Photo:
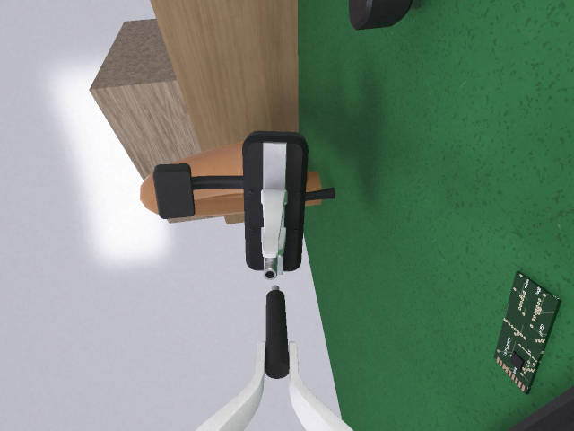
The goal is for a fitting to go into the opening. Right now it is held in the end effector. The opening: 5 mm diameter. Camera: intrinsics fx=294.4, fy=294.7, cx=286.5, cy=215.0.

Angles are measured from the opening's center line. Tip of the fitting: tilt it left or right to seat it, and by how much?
Right by 2.7°
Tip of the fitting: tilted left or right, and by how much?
Left by 2.7°
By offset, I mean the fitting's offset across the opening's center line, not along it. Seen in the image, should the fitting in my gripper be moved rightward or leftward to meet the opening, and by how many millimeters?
Leftward, 3.3 mm
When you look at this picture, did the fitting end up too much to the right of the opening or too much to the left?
right
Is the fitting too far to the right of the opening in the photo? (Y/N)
Y
